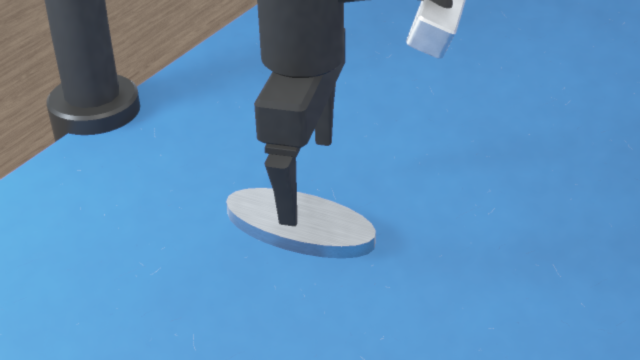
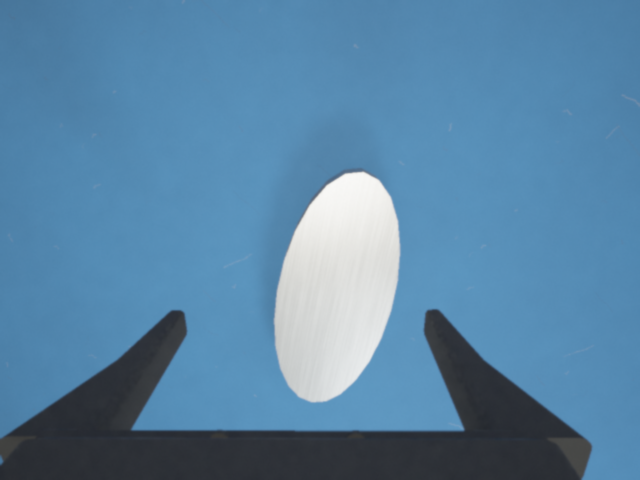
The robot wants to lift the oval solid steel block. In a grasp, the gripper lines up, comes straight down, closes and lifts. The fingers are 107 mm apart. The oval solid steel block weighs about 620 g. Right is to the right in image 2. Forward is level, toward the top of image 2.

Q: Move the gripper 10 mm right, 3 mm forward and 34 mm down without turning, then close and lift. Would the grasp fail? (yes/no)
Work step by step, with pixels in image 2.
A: Open fingertips: [225, 282] and [427, 281]
Their height above the table: 5 mm
Way in: clear.
The fingers overlap it by 8 mm from their tips.
Width at the pads: 60 mm
Once gripped, the pads press on it head-on.
Weight: about 620 g
Center of mass: [334, 294], 7 mm horizontally from the middle of where it's gripped
The pads can hold that.
Answer: no

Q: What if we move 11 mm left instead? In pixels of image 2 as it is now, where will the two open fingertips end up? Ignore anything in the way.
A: [162, 321] and [400, 320]

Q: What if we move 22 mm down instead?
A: [200, 298] and [413, 298]
